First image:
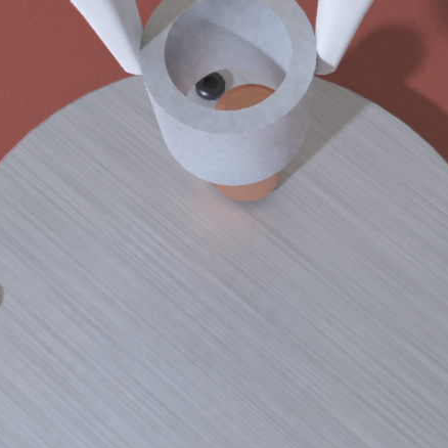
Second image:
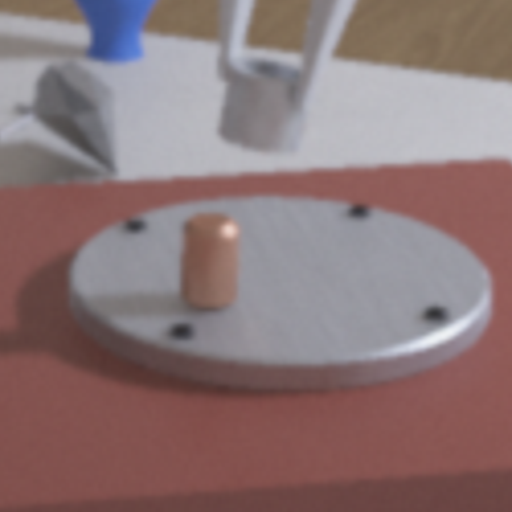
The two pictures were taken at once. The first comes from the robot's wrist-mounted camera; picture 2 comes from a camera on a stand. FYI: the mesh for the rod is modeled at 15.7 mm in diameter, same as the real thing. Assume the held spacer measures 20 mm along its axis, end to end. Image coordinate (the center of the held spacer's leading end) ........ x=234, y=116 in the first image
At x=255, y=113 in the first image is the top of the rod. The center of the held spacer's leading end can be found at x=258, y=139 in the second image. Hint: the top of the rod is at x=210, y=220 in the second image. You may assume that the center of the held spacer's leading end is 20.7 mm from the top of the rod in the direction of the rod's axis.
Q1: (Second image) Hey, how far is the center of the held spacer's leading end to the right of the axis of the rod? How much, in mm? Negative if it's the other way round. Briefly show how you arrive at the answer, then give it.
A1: Lower end at x=258, y=139, rod at x=210, y=220
Gap along the axis ≈ 20.7 mm
Pushed straight on, it lands at x=257, y=211
Its miss has a component of 46.7 px to the right
Scale that way ≈ 3.68 px/mm
Offset = 46.7 / 3.68 = 12.7 mm
Answer: 12.7
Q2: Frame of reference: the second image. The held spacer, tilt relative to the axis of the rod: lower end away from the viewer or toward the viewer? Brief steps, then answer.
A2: If it were straight, the held spacer would be seen about 71° from end-on
It's seen about 73° from end-on
Its upper end leans 73 - 71 = 2° away from the viewer, so its lower end points toward the viewer
Answer: toward
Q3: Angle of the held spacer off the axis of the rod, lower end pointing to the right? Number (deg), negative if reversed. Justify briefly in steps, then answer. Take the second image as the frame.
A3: Lower end at x=258, y=139
20 mm back along its center line: x=273, y=69
If it were straight, that would be at x=260, y=69
The difference has a component of 13.0 px to the right
At about 3.76 px/mm, that's 13.0 / 3.76 = 3.5 mm
Its upper end leans asin(3.5 / 20) = 10° that way, so its lower end points to the left
Answer: -10
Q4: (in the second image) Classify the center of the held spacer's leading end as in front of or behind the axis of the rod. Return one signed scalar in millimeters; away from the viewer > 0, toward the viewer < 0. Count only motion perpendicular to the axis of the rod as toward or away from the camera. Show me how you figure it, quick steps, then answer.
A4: The second image: lower end at x=258, y=139, rod at x=210, y=220
The first image: lower end at x=234, y=116, rod at x=255, y=113
Let g be the gap along the axis, d the offset away from the second image's camera, and s the offset to the right in the second image
s ≈ 12.7 mm
In the second image it looks 21.9 mm out along the axis: 0.93 g + 0.37 d = 21.9
In the first image it looks -1.1 mm out along the axis: 0.54 g - 0.57 d - 0.62 s = -1.1
Solving: g = 20.5 mm, d = 7.6 mm
Answer: 7.6
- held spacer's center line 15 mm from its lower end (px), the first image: x=229, y=70
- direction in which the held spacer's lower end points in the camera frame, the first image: [0.00, 0.25, 0.97]
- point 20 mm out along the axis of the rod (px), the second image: x=211, y=150
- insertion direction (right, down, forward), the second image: [0.02, 0.94, 0.34]
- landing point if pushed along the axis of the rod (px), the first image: x=225, y=176
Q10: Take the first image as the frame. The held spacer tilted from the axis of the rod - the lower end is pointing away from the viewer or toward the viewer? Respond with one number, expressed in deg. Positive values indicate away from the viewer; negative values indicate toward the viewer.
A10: 8
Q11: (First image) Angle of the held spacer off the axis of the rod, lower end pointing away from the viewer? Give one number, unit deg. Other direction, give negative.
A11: 8
